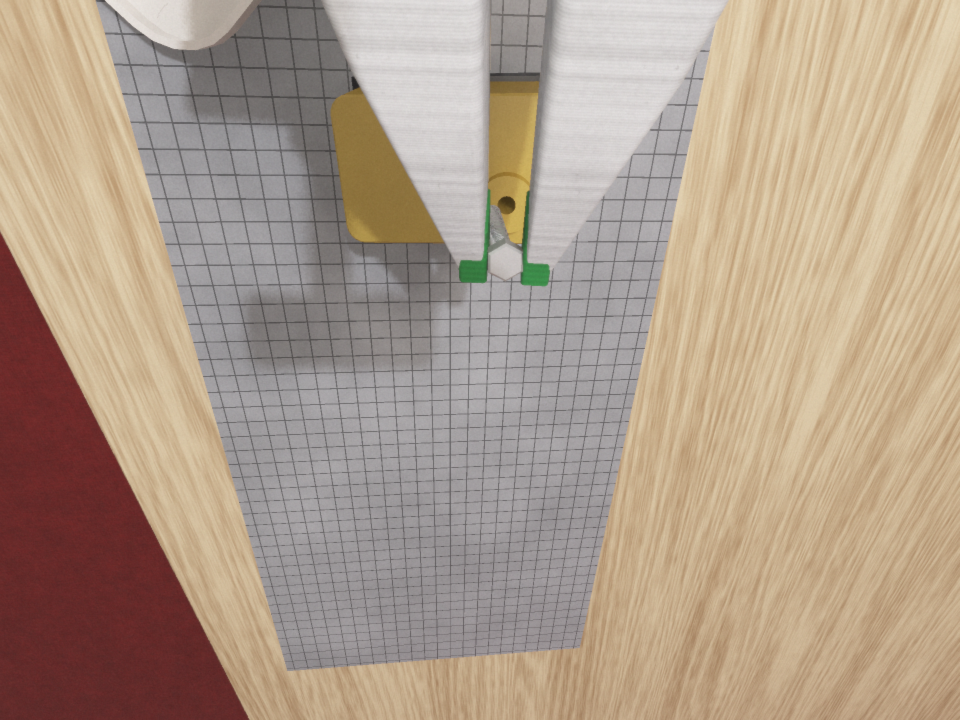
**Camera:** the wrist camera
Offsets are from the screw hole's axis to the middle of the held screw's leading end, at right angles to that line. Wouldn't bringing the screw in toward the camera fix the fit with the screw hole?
No
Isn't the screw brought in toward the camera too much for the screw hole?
Yes
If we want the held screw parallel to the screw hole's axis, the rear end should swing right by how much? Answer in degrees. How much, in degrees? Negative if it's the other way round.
-7
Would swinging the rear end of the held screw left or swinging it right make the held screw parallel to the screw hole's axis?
Left
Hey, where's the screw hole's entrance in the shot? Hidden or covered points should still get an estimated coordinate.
(506, 205)
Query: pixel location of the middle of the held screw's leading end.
(491, 213)
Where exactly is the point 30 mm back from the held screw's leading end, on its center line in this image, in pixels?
(502, 252)
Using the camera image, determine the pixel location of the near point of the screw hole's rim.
(507, 196)
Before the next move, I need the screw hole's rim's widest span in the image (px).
18 px
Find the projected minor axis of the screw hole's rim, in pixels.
18 px
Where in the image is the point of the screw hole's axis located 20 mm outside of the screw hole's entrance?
(505, 225)
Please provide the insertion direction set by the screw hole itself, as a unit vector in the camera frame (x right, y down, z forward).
[0.06, -0.53, 0.85]
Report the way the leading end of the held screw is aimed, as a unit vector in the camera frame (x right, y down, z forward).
[-0.07, -0.53, 0.84]
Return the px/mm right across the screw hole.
3.1
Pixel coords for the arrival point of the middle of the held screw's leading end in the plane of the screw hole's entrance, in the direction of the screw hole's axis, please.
(495, 187)
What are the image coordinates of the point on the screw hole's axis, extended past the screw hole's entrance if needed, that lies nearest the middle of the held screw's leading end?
(504, 233)
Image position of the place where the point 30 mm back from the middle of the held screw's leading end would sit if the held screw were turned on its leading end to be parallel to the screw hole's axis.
(486, 252)
